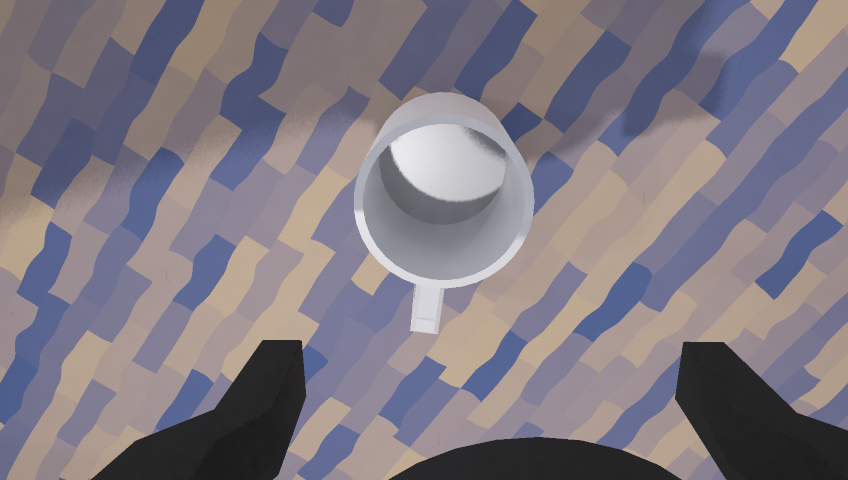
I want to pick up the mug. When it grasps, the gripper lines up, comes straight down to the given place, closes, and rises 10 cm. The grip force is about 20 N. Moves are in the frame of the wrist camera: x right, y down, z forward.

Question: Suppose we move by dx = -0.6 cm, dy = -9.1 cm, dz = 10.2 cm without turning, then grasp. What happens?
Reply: It slips out as the fingers close.

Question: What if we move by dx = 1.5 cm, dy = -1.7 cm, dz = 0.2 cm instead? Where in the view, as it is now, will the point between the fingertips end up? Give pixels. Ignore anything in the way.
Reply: (551, 297)

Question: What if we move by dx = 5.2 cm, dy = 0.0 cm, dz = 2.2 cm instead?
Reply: (670, 353)
